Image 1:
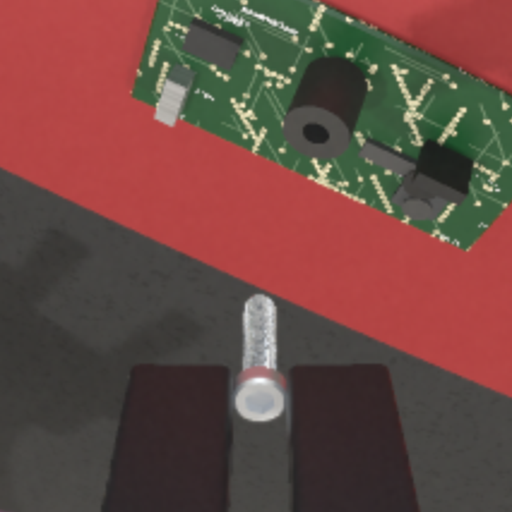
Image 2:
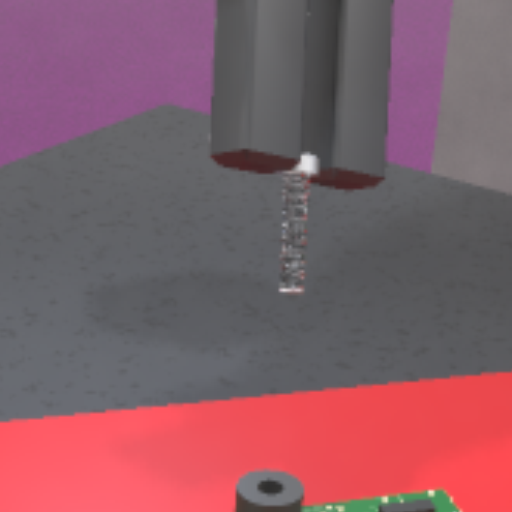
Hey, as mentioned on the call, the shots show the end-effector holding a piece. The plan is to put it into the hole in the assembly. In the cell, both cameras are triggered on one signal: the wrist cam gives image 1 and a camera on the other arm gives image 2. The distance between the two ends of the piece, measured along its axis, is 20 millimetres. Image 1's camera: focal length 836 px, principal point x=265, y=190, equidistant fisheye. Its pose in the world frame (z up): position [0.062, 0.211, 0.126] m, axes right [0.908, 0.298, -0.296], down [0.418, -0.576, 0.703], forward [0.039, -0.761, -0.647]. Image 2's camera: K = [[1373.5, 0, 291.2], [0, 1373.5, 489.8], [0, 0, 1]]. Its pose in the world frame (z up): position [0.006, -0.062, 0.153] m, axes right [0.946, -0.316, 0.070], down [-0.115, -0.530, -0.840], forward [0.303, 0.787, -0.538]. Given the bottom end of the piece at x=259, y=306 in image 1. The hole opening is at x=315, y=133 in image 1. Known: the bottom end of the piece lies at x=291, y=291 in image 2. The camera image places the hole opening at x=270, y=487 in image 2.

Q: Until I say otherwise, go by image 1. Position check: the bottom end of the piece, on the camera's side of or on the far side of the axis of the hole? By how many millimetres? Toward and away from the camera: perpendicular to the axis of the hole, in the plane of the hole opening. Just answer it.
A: camera's side, 0.6 mm
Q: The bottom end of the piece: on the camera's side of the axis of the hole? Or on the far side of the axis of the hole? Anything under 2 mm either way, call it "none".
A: none
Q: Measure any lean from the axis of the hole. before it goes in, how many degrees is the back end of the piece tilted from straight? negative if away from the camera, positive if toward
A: +27°
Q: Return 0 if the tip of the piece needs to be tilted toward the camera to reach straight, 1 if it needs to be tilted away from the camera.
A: 0
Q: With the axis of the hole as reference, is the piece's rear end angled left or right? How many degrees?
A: right, 11 deg
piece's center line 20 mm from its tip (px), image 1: x=259, y=400
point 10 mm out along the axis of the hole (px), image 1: x=298, y=177
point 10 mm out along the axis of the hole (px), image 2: x=274, y=434
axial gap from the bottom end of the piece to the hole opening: 34.6 mm
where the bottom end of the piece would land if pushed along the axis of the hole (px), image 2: x=277, y=483
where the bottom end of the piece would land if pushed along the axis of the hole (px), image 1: x=325, y=134
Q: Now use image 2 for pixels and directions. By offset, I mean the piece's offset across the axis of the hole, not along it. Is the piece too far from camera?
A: Yes
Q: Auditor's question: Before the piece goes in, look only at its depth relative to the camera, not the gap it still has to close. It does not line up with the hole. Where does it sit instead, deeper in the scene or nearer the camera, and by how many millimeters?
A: Deeper in the scene, 1.2 mm
